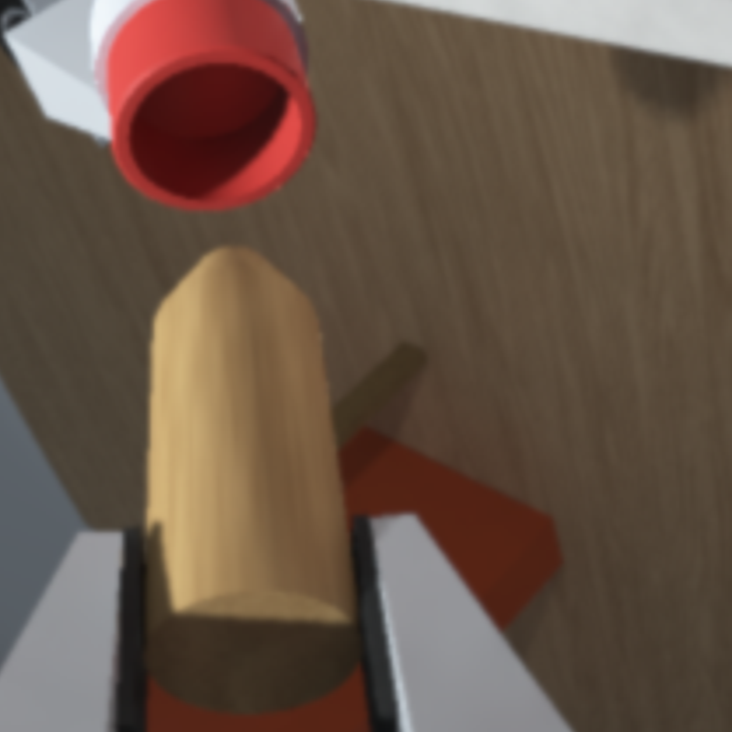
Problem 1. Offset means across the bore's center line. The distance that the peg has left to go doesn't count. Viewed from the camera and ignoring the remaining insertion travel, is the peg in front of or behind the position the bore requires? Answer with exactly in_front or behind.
behind
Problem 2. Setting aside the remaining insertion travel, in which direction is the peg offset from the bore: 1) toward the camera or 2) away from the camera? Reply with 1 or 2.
2
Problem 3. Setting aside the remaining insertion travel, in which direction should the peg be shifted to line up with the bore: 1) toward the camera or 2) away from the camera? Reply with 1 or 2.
1
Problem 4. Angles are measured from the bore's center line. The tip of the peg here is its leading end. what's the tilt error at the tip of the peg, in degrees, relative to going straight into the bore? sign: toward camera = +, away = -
-7.8°
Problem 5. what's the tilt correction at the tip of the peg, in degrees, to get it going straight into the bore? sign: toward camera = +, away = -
+7.8°
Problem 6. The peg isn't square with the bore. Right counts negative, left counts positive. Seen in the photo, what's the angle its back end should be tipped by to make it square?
-4.4°
